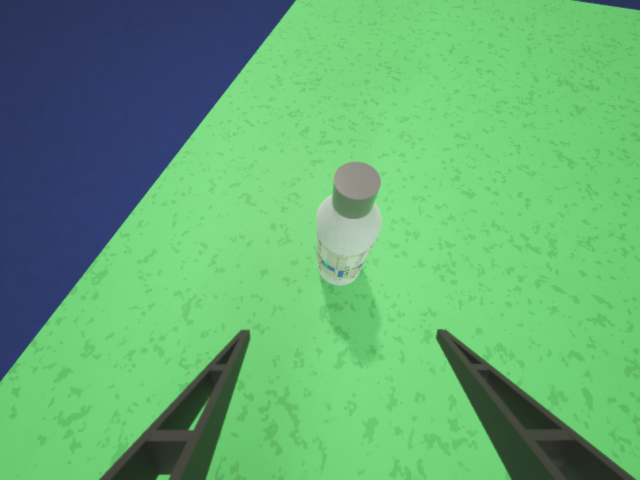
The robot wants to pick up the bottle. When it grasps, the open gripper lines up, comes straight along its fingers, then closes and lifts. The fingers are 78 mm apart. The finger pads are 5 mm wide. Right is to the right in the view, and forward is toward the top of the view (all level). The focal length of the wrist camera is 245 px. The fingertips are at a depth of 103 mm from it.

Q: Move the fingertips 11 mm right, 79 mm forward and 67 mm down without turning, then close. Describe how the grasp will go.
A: It's held firmly, and lifts cleanly.

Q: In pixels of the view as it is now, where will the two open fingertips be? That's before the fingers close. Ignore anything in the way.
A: (297, 234) and (394, 234)

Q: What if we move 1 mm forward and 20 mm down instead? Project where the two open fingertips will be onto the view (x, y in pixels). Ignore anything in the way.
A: (260, 334) and (418, 334)

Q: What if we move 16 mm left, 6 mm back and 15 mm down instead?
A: (221, 349) and (389, 349)

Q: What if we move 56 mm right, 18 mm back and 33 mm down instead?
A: (372, 376) and (525, 375)

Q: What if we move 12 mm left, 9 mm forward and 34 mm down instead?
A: (246, 320) and (385, 320)
